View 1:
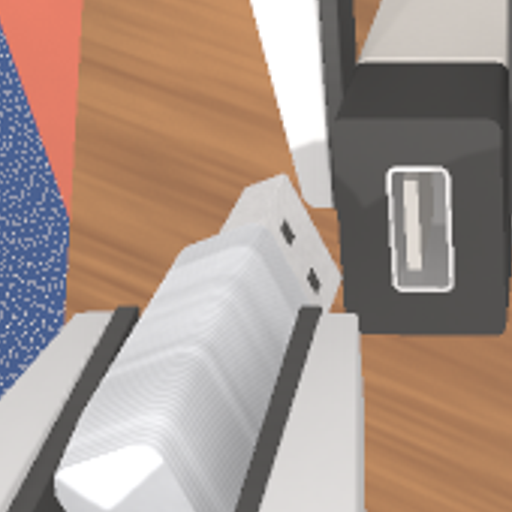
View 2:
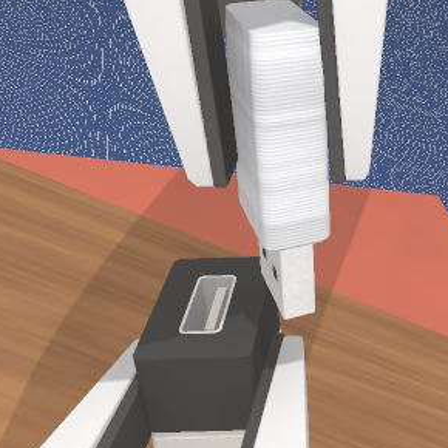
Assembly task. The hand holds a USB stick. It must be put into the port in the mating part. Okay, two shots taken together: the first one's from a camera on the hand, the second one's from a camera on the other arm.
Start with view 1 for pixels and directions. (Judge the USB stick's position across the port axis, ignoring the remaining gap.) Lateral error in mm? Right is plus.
-11 mm

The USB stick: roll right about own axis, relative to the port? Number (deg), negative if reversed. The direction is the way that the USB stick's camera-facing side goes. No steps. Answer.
-23

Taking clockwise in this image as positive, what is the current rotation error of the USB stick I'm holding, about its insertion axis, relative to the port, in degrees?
-23°

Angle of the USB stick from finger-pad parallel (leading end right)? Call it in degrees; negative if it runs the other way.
3

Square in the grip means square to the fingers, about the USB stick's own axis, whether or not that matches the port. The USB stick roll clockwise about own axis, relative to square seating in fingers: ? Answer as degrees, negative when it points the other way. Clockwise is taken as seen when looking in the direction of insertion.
-23

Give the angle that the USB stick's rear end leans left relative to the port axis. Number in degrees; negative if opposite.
2

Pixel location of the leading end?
(294, 232)

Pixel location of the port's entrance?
(420, 230)

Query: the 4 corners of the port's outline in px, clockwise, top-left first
(390, 170), (445, 171), (450, 288), (397, 287)

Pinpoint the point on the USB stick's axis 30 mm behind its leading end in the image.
(194, 441)

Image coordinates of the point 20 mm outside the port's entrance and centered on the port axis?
(392, 357)

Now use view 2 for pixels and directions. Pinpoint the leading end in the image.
(287, 291)

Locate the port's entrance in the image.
(209, 303)

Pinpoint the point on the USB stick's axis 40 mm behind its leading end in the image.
(271, 16)

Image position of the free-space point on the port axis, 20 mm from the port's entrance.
(189, 181)

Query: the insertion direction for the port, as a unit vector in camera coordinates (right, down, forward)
[0.03, 0.90, 0.44]

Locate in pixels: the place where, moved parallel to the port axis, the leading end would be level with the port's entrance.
(288, 304)

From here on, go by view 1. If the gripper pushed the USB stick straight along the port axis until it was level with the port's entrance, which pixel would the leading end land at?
(298, 220)
